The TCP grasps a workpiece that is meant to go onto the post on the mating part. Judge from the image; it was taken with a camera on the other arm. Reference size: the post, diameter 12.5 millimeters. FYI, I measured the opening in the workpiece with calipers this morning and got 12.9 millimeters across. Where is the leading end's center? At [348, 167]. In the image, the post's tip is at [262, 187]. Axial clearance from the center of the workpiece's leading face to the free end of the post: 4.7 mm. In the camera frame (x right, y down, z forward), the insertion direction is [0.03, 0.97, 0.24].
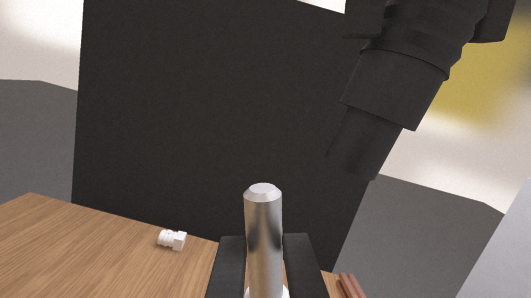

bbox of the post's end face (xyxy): [249, 182, 275, 193]
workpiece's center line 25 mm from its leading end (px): [385, 96]
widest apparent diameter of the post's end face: 26 px
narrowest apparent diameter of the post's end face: 10 px
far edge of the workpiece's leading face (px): [344, 161]
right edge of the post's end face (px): [275, 188]
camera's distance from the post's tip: 7.9 cm
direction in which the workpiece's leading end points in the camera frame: [-0.36, 0.90, 0.25]
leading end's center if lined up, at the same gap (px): [261, 174]
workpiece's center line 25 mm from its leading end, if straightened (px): [353, 90]
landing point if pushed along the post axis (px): [348, 181]

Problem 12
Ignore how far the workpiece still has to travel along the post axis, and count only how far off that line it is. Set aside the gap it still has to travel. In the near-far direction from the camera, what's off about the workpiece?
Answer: It's too far from the camera.

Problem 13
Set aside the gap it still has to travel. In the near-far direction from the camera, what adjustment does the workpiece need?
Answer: Move it nearer the camera.

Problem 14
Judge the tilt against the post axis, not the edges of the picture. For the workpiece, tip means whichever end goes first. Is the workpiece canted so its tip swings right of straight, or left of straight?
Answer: Left
